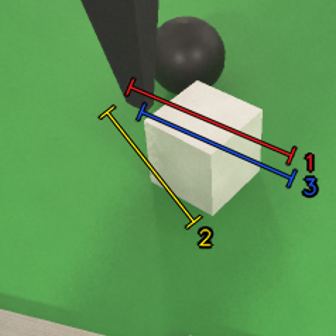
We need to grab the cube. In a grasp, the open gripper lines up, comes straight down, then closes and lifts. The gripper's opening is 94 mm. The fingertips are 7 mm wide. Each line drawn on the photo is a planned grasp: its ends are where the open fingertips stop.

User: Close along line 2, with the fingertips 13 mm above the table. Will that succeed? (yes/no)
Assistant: no
